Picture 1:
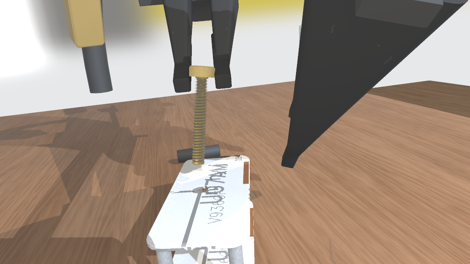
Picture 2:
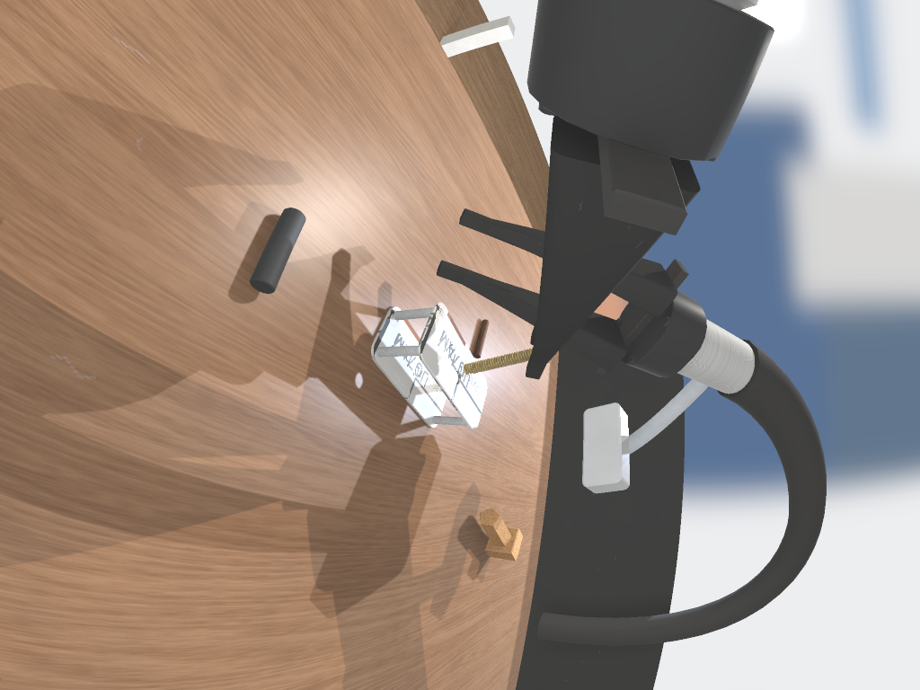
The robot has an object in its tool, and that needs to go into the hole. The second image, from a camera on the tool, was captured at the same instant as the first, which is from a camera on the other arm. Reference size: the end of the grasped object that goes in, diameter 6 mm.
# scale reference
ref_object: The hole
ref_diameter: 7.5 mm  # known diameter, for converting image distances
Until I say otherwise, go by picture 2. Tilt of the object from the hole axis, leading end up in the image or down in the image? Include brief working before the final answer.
Leading end at (466, 369)
30 mm back along its center line: (520, 356)
If it were straight, that would be at (522, 368)
The difference has a component of 12.0 px up in the image
At about 2.08 px/mm, that's 12.0 / 2.08 = 5.8 mm
Its rear end leans asin(5.8 / 30) = 11° that way, so its leading end points down in the image
Final answer: Down
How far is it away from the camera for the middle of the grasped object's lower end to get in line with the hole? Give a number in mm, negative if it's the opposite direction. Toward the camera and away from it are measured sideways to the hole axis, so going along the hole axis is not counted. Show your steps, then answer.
Picture 2: leading end at (466, 369), hole at (457, 377)
Picture 1: leading end at (198, 163), hole at (199, 189)
Let g be the gap along the axis, d the offset away from picture 2's camera, and s the offset downward in picture 2
s ≈ -4.2 mm
In picture 2 it looks 4.4 mm out along the axis: 0.89 g + 0.45 d = 4.4
In picture 1 it looks 11.8 mm out along the axis: 0.9 g - 0.41 d - 0.18 s = 11.8
Solving: g = 8.8 mm, d = -7.6 mm
Final answer: 7.6
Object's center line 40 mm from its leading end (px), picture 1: (201, 76)
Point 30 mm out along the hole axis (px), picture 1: (191, 124)
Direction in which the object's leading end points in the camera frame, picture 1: [-0.06, 0.98, 0.16]
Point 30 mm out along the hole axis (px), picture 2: (510, 377)
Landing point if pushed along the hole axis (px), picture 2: (451, 369)
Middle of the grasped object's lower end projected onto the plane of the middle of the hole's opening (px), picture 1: (200, 180)
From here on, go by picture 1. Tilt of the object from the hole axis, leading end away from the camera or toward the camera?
Toward
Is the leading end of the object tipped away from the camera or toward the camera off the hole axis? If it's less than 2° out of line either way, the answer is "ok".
Toward
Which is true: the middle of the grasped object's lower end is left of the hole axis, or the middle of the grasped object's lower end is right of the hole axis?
Right
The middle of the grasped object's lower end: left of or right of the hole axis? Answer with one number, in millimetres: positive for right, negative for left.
0.7
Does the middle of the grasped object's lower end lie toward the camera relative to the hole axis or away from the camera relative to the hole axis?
Away
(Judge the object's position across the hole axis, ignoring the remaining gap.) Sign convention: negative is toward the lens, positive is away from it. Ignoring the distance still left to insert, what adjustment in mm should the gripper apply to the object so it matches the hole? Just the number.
-8.8
